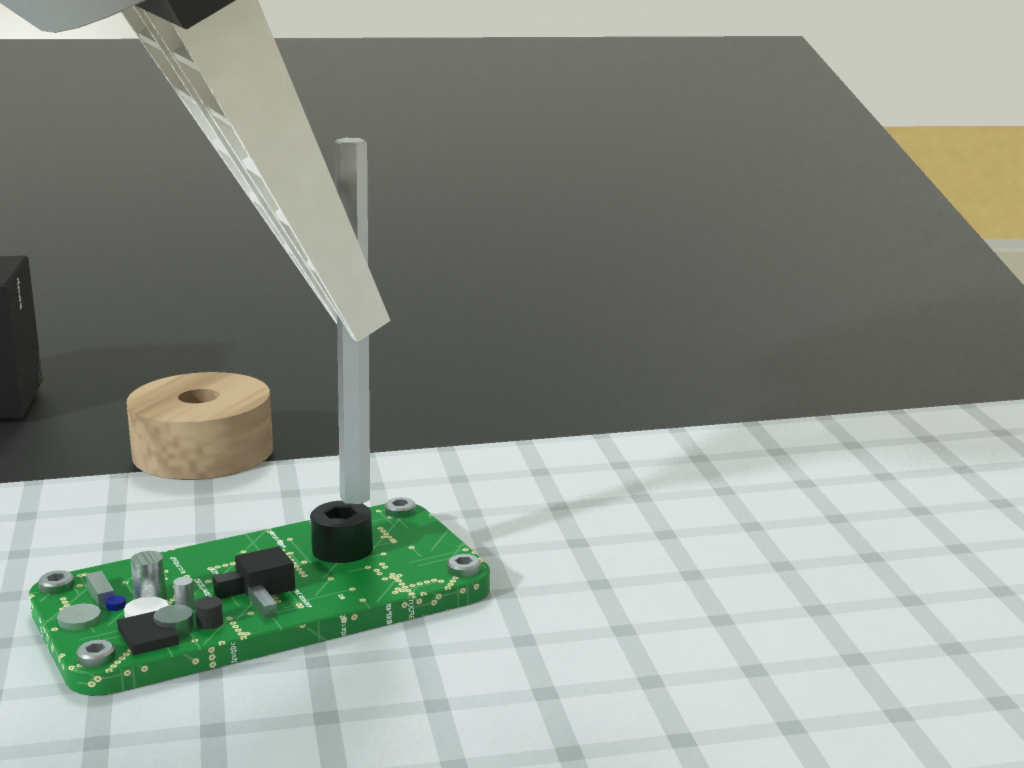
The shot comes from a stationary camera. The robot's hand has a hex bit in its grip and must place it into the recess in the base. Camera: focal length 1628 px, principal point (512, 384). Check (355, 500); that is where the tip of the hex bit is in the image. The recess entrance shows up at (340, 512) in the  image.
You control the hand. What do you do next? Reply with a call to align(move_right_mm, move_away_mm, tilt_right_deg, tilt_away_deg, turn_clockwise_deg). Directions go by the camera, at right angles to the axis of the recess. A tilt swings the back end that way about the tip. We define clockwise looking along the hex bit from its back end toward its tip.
align(-2.9, 1.5, -2, -1, -2)

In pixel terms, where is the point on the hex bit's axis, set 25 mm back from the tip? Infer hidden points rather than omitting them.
(353, 380)

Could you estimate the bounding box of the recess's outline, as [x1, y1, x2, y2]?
[325, 506, 356, 518]

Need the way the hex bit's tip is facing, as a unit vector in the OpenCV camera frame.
[-0.02, 0.94, 0.33]

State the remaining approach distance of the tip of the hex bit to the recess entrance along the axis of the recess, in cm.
0.3 cm

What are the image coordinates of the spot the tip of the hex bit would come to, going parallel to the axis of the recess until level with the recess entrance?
(355, 514)
